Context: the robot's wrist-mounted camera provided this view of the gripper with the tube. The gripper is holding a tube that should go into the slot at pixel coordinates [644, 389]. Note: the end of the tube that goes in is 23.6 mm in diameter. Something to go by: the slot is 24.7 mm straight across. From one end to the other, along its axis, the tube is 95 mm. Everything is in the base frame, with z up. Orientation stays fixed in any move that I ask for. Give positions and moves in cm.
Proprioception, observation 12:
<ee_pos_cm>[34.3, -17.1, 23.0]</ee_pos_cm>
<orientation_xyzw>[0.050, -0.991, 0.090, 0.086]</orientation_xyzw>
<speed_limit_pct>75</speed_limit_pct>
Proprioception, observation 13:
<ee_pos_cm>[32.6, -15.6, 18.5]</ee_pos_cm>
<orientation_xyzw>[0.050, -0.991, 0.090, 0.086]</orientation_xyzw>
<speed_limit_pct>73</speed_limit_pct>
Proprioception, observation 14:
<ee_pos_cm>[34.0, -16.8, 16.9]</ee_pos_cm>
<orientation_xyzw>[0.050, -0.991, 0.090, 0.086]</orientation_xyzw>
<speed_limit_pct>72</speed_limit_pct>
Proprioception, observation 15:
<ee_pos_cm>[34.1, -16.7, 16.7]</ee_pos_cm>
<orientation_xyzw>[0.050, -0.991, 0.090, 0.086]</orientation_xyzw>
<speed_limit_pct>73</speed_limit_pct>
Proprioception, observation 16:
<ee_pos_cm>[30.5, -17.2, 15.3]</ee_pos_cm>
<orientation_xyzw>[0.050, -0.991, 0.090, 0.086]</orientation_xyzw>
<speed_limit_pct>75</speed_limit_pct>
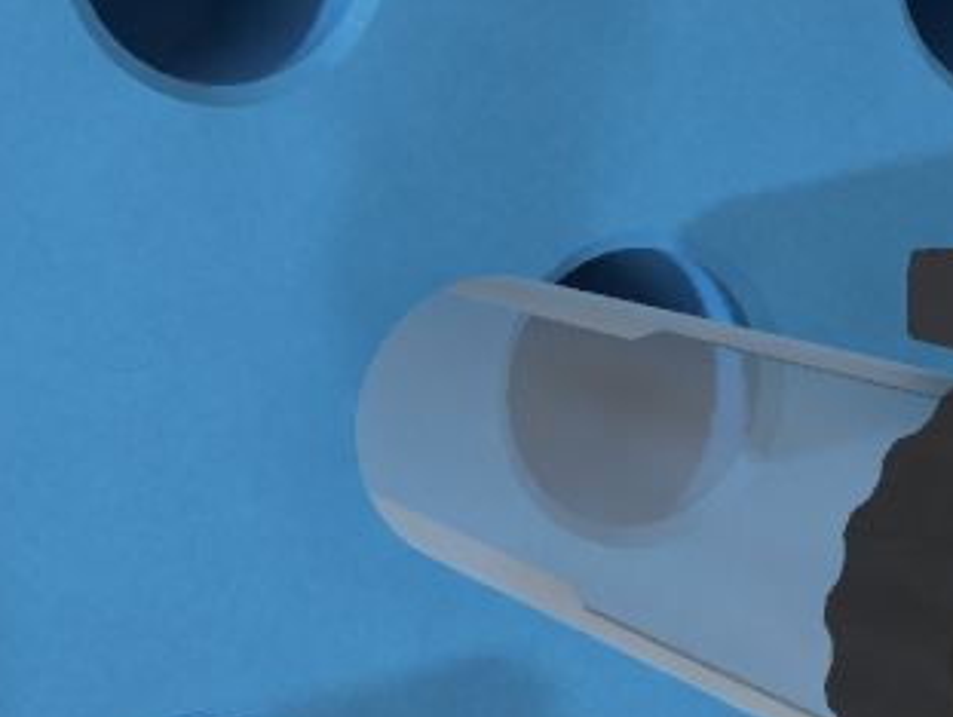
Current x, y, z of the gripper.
[30.5, -17.2, 15.3]

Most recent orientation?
[0.050, -0.991, 0.090, 0.086]
